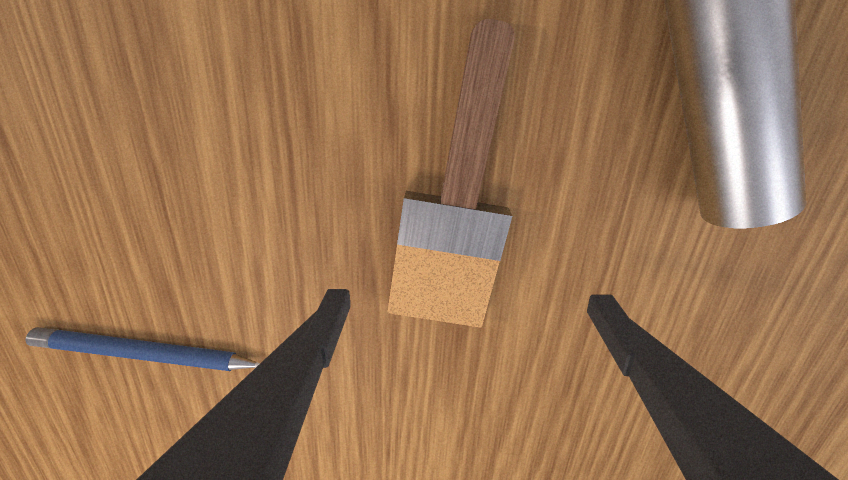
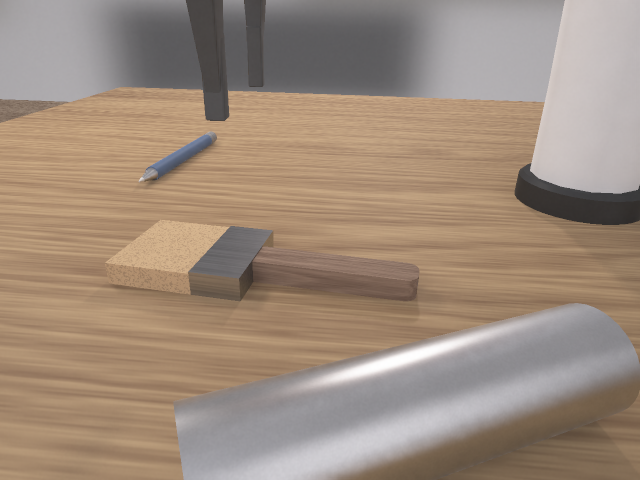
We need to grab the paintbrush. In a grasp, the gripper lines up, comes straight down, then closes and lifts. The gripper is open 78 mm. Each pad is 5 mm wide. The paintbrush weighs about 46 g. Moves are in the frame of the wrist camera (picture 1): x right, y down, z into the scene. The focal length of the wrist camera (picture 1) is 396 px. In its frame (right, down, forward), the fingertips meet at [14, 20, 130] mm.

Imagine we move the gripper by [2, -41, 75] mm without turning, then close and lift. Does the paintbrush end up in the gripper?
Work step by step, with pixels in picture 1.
Open fingertips: [381, 198] and [531, 200]
Their height above the table: 6 mm
Way in: clear.
The fingers overlap it by 7 mm from their tips.
Width at the pads: 38 mm
Once gripped, the pads press on it about 10° from head-on.
Weight: about 46 g
Center of mass: [454, 219], 13 mm horizontally from the middle of where it's gripped
The pads can hold that.
Answer: Yes.

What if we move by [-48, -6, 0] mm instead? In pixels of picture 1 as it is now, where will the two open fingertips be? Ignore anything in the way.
[207, 280] and [441, 285]

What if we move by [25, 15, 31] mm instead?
[425, 322] and [618, 327]
